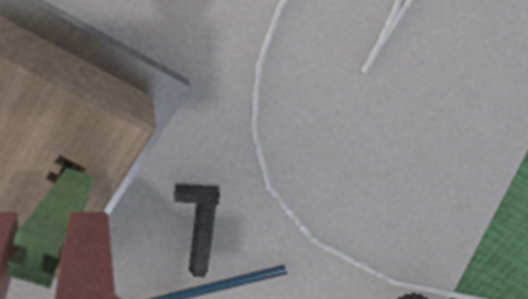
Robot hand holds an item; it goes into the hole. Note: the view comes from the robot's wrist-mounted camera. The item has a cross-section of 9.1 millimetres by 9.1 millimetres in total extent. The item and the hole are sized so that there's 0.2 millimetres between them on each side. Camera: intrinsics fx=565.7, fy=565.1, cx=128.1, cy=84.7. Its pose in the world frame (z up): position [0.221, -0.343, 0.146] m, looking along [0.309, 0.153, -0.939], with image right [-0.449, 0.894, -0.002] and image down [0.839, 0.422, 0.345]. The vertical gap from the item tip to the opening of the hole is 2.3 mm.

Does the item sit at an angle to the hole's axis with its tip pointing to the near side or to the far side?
Far side
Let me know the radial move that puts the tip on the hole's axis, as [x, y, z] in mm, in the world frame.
[-1.1, -4.4, 0.0]
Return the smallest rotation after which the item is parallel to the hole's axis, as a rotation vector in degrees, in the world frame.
[-10, 15, 0]
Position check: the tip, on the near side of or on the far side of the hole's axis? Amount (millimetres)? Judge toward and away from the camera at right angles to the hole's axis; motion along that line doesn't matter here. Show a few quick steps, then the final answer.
Tip at (76, 186), hole at (65, 174)
Gap along the axis ≈ 2.3 mm
Pushed straight in, it lands at (77, 182)
Its miss has a component of 6.3 px to the far side
Scale that way ≈ 2.82 px/mm
Offset = 6.3 / 2.82 = 2.2 mm
Answer: 2.2 mm to the far side
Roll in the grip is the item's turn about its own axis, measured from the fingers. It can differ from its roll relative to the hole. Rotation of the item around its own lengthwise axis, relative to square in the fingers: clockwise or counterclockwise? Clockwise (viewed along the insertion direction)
Clockwise
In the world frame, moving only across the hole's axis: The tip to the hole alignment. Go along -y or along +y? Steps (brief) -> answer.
Move right ≈ -4.0 mm, along [-0.26, 0.97, 0.00]
Move to the far side ≈ -2.2 mm, along [0.97, 0.26, 0.00]
y: -4.0 × 0.97 + -2.2 × 0.26 = -4.5 mm
Answer: -y
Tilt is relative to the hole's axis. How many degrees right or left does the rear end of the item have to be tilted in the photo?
5° right.
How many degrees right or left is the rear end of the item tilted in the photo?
5° left.
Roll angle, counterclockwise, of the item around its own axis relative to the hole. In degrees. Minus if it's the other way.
14
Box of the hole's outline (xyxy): [46, 155, 85, 191]
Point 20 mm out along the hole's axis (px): (58, 209)
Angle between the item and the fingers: 18°
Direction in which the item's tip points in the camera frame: [0.03, -0.04, 1.00]
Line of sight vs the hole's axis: 30°
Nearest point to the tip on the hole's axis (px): (65, 177)
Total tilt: 18°
